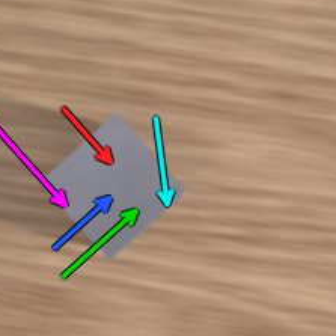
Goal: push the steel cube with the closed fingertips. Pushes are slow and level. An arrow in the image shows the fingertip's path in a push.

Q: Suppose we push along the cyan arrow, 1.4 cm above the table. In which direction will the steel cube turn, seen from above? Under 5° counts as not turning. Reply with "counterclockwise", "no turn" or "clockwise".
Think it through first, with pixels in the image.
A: The push goes from (155, 118) to (167, 204).
In the image, it goes mostly down.
The center of mass is at (117, 190).
The push's line passes right of the center of mass.
Pushing down, right of the center of mass, turns it clockwise.
Answer: clockwise
